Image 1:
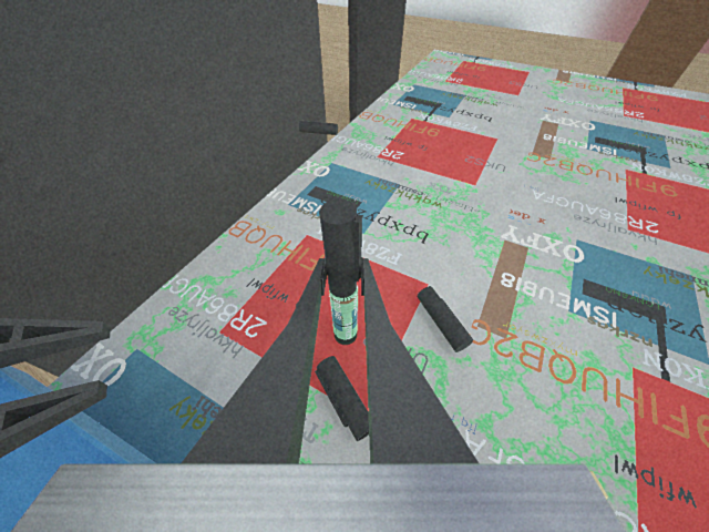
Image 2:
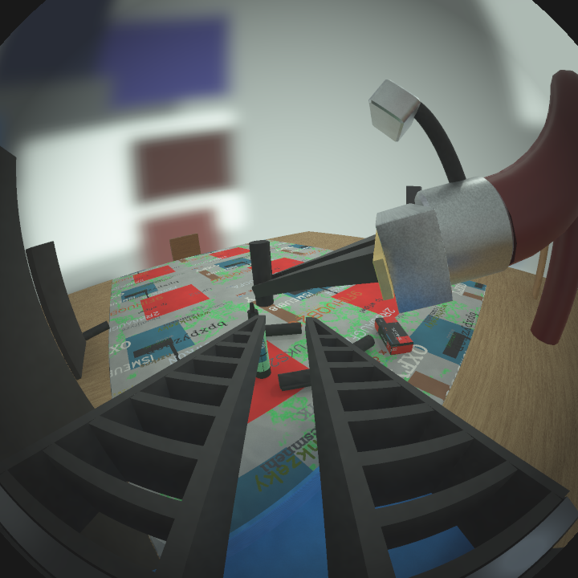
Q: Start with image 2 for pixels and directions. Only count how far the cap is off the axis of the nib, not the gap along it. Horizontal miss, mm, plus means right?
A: 12.7 mm
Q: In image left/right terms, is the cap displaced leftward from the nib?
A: No
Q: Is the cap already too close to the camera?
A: Yes
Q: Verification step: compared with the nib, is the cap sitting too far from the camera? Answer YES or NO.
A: NO
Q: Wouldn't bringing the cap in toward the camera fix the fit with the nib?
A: No
